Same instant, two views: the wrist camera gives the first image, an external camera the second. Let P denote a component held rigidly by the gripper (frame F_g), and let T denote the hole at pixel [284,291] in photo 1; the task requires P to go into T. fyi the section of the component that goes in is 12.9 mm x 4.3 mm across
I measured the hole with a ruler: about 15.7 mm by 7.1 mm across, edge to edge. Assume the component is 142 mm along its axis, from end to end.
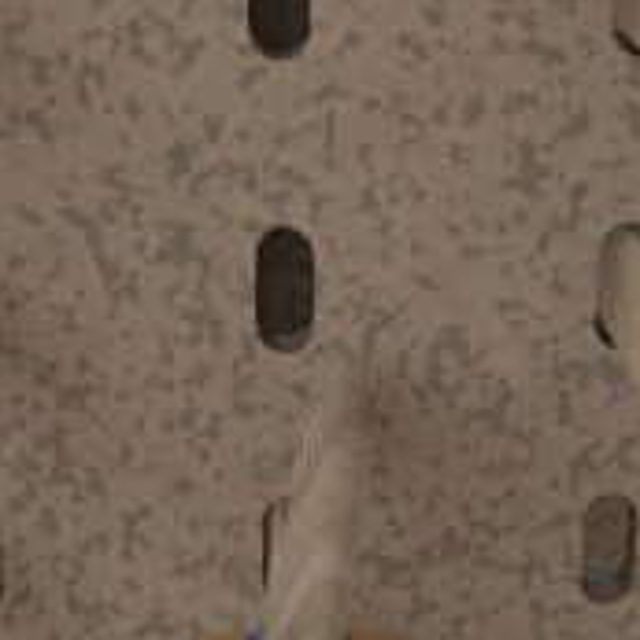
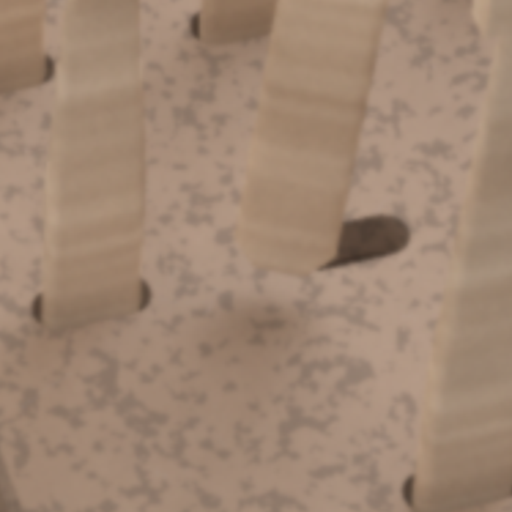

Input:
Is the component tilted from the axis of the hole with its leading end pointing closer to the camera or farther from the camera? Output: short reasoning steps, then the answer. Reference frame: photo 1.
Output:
If it were straight, the component would be seen about 19° from end-on
It's seen about 13° from end-on
Its back end leans 19 - 13 = 6° closer to the camera, so its leading end points farther from the camera
=> farther
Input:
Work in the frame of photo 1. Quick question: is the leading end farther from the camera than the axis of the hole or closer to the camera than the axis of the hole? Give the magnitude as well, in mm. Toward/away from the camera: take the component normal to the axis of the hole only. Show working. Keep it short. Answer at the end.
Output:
Photo 1: leading end at (337, 400), hole at (284, 291)
Photo 2: leading end at (280, 265), hole at (350, 242)
Let g be the gap along the axis, d the offset away from photo 1's camera, and s the offset to the right in photo 1
s ≈ 6.5 mm
In photo 1 it looks 12.6 mm out along the axis: 0.26 g + 0.96 d - 0.06 s = 12.6
In photo 2 it looks -3.7 mm out along the axis: 0.66 g - 0.28 d - 0.7 s = -3.7
Solving: g = 6.3 mm, d = 11.8 mm
=> 11.8 mm farther
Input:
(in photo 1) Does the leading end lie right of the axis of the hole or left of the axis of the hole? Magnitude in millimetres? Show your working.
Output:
Leading end at (337, 400), hole at (284, 291)
Gap along the axis ≈ 6.2 mm
Pushed straight in, it lands at (336, 384)
Its miss has a component of 53.2 px right
Scale that way ≈ 8.22 px/mm
Offset = 53.2 / 8.22 = 6.5 mm
=> 6.5 mm right
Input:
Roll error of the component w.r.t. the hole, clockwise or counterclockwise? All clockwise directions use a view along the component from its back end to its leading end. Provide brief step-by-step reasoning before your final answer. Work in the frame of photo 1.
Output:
Across its leading end, its midline runs from (327, 396) to (346, 405)
Matched to the hole, that would run from (326, 400) to (347, 400)
So it's rolled about 28° clockwise
=> clockwise
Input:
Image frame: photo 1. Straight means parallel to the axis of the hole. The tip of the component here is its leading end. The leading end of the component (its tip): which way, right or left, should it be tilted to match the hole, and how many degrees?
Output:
Left, 2°
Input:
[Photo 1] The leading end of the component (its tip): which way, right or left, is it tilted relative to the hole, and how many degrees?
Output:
Right, 2°
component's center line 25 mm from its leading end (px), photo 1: (330, 453)
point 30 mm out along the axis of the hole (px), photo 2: (366, 81)
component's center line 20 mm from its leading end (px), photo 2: (303, 151)
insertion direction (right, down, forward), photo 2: [0.04, 0.64, 0.77]
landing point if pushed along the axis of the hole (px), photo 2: (278, 297)
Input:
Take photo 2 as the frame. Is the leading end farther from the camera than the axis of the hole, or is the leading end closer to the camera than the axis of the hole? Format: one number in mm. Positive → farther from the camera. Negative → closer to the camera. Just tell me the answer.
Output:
-10.3
